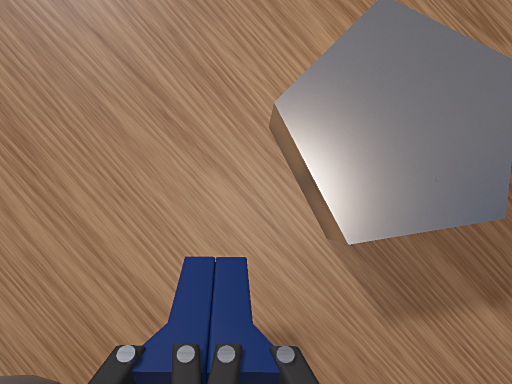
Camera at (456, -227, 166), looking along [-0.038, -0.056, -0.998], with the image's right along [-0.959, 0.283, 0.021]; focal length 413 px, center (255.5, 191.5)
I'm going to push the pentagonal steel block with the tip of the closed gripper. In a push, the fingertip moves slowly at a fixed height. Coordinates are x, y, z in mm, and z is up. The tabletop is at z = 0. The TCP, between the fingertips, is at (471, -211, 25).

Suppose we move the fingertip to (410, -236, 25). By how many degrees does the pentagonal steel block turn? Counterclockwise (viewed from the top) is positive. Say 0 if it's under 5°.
0

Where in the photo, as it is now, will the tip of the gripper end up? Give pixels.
(367, 154)

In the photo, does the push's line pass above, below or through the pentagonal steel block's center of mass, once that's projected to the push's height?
Through it
